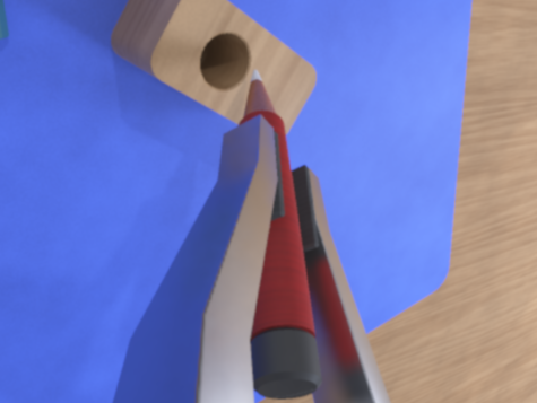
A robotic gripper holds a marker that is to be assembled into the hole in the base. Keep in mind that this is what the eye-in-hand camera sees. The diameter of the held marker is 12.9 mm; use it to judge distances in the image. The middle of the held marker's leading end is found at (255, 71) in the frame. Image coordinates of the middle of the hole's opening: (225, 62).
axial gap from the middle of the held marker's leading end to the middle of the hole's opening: 6.5 mm
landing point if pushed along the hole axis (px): (244, 67)
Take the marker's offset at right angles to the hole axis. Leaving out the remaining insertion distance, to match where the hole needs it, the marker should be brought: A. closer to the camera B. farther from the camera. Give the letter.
A
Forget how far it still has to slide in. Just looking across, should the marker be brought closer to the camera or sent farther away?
closer
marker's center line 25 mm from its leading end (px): (260, 126)
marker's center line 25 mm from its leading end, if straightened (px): (303, 90)
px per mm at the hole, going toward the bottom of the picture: 3.3
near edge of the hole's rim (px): (202, 52)
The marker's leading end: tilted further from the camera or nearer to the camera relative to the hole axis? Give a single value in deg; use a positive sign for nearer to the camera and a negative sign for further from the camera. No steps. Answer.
-15
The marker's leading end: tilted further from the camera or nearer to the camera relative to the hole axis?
further
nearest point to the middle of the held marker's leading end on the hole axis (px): (236, 66)
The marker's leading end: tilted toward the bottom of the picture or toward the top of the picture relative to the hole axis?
up
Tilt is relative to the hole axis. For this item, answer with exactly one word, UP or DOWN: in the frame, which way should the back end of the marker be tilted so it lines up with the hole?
UP
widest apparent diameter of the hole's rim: 57 px
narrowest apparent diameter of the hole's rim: 48 px
